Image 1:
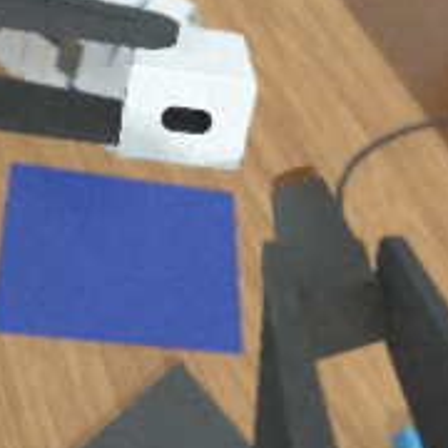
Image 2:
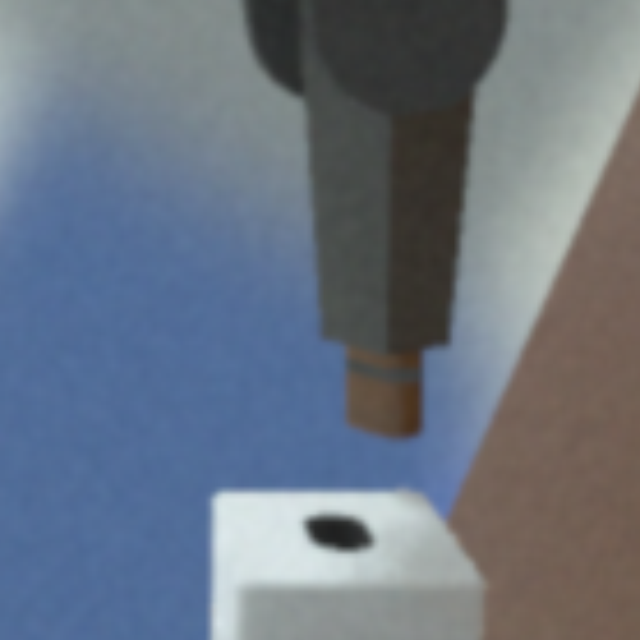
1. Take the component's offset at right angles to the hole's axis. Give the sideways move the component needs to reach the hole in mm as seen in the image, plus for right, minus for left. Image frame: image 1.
-16.4 mm
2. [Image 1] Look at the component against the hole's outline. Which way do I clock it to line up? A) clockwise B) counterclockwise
A
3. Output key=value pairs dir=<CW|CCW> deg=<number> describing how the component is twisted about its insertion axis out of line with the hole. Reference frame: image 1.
dir=CCW deg=29
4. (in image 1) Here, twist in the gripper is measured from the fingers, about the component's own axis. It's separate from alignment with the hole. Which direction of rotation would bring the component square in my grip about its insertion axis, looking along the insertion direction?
Clockwise
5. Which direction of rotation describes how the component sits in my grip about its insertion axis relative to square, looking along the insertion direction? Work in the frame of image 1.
Counterclockwise
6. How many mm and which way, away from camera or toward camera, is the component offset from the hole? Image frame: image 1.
13.5 mm away from the camera.
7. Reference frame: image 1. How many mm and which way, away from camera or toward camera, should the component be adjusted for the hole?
13.5 mm toward the camera.
